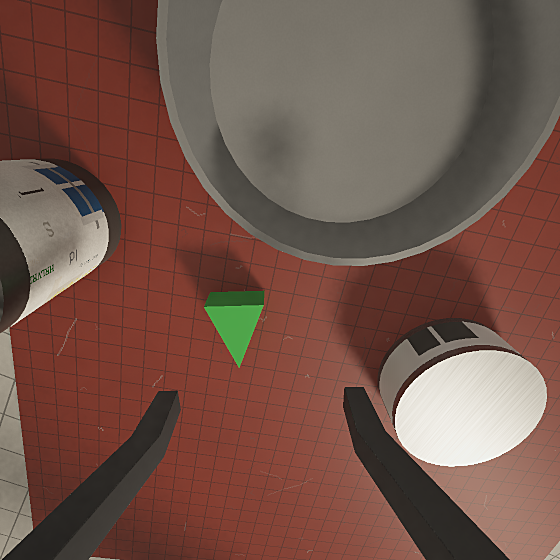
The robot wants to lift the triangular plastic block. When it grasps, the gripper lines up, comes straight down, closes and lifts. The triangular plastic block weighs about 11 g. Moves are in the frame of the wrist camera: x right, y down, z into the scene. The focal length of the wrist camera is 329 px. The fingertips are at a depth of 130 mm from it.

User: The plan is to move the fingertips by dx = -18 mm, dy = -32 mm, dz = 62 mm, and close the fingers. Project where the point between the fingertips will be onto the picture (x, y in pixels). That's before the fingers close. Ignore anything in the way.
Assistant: (237, 304)

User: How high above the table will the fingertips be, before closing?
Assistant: 5 mm

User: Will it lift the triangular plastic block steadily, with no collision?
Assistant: Yes

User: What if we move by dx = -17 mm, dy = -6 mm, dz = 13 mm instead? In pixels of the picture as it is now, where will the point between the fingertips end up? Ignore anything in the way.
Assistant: (223, 373)

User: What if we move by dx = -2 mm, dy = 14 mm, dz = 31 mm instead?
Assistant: (261, 404)
